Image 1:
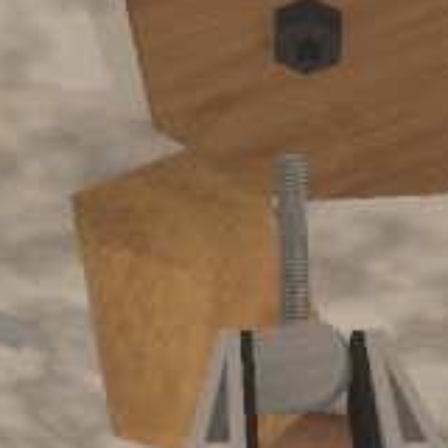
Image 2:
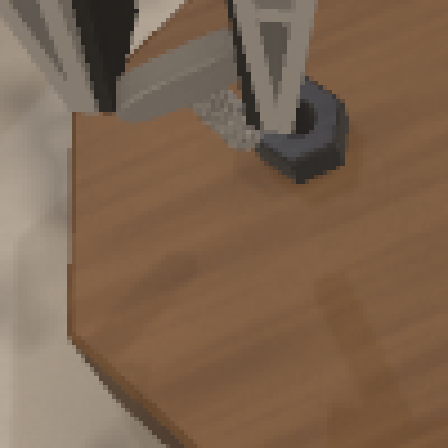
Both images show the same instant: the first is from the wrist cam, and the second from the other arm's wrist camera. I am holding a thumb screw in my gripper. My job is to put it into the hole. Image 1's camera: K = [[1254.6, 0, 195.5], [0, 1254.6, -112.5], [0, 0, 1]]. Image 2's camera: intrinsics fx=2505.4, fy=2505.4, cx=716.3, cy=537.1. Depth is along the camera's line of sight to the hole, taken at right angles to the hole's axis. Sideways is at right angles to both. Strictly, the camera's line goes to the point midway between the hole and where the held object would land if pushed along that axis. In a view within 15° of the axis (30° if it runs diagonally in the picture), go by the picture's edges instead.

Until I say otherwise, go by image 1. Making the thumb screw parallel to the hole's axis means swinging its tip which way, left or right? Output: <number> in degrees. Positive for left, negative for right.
-1
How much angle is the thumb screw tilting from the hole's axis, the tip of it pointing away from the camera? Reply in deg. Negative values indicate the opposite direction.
-13
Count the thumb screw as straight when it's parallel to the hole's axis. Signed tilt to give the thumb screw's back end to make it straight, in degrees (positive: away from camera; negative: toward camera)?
-13°
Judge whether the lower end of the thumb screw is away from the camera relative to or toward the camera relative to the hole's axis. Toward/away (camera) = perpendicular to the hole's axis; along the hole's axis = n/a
Away
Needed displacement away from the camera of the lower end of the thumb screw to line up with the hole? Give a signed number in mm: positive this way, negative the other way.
-7.6
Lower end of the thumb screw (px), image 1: [290, 160]
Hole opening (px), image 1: [307, 51]
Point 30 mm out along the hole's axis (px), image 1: [312, 226]
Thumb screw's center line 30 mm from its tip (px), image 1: [296, 388]
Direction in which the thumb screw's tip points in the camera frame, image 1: [0.02, -0.77, 0.64]
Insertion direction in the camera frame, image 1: [0.05, -0.60, 0.80]
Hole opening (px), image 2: [296, 118]
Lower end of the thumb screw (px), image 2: [243, 132]
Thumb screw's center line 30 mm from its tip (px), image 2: [181, 69]
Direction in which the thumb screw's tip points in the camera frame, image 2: [0.00, 0.02, 1.00]
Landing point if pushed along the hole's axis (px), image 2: [266, 183]
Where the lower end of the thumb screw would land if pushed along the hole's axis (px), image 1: [290, 89]
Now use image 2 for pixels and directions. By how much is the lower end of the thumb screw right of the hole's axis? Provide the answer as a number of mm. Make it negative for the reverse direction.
-5.6
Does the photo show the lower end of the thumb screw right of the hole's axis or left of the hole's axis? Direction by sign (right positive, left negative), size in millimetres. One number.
-5.6
